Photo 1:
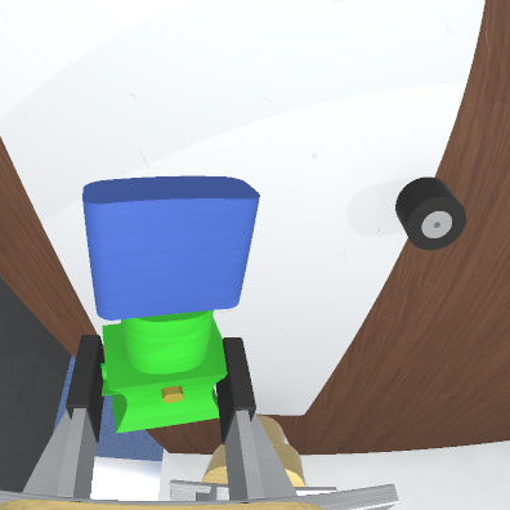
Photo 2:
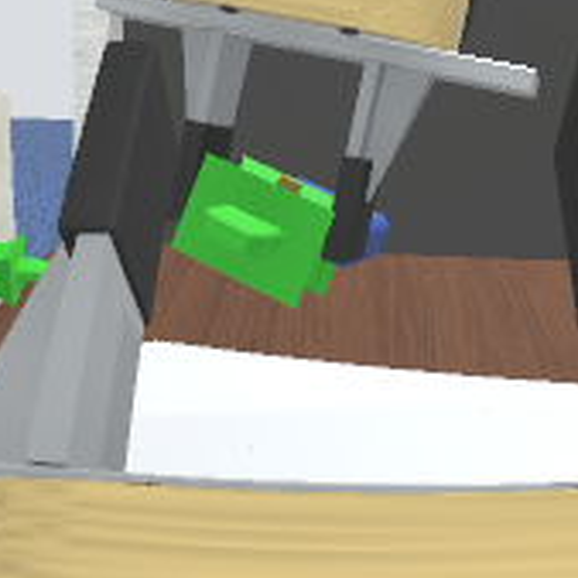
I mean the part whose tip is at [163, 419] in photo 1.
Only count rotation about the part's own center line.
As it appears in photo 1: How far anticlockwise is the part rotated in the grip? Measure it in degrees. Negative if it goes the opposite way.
11

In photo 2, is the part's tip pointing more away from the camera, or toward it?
Toward
